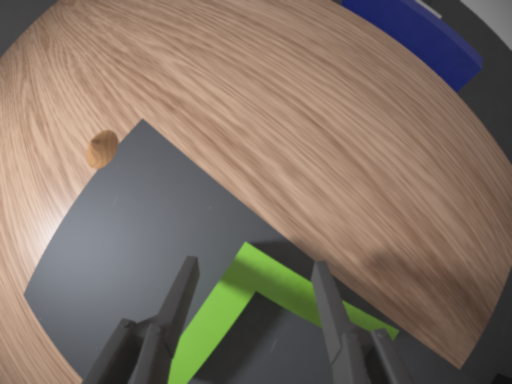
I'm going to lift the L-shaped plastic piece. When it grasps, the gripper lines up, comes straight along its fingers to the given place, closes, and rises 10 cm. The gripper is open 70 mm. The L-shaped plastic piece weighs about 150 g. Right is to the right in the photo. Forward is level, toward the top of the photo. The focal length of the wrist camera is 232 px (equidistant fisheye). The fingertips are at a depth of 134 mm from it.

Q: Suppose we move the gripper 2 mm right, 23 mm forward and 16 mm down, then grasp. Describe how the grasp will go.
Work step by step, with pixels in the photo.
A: Open fingertips: [208, 230] and [310, 234]
Their height above the table: 24 mm
Way in: clear.
The fingers overlap it by 12 mm from their tips.
They meet a corner or a slope.
That's too steep for friction to hold.
Answer: It slips out as the fingers close.

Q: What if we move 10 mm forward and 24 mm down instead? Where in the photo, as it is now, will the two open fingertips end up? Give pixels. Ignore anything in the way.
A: [207, 249] and [304, 253]

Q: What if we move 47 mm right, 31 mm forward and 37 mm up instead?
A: [280, 206] and [408, 209]

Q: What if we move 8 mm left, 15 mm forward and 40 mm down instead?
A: [201, 243] and [290, 247]

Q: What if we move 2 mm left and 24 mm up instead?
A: [184, 269] and [320, 275]
